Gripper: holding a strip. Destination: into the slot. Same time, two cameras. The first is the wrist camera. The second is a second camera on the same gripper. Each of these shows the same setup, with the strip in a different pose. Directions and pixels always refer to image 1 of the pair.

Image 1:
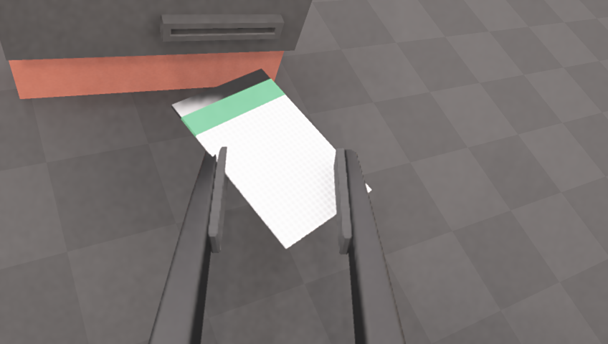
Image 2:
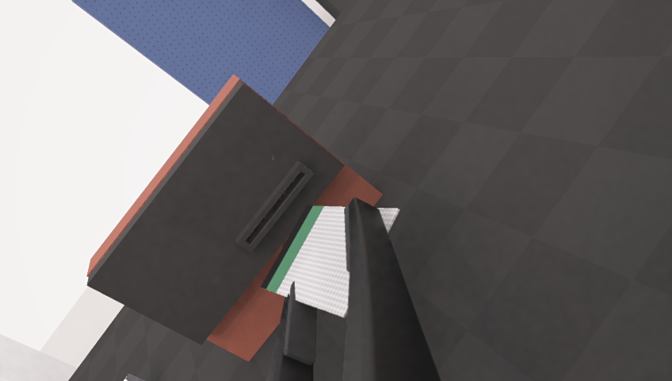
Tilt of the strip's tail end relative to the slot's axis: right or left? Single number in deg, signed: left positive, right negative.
-20
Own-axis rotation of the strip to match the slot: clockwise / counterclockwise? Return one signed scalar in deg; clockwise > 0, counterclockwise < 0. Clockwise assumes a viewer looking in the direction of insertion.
0
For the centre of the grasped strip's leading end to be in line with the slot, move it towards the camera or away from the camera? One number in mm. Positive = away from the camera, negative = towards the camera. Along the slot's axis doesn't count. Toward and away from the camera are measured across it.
-1
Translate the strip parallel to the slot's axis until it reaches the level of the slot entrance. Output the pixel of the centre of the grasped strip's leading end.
(204, 41)
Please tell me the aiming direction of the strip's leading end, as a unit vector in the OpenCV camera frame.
[-0.63, -0.73, 0.27]

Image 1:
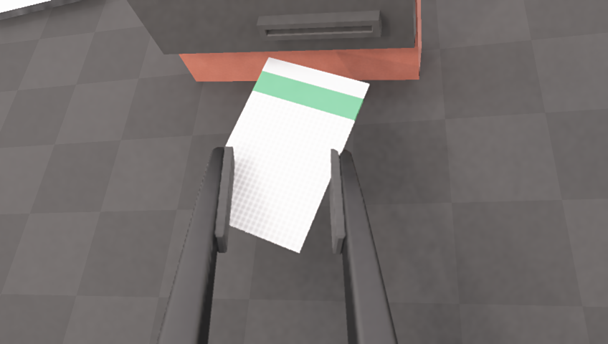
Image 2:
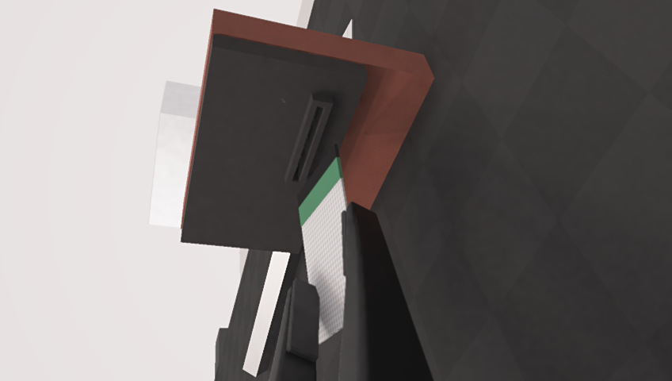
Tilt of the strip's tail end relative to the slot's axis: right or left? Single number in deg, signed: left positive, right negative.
12
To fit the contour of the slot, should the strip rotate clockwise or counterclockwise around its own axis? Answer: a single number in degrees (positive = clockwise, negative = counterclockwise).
-4
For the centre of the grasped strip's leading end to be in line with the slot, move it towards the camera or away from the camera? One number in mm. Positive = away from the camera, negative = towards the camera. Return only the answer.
0
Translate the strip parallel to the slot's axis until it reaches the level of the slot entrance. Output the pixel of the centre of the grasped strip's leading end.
(325, 32)
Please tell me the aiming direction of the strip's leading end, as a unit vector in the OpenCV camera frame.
[0.39, -0.89, 0.25]
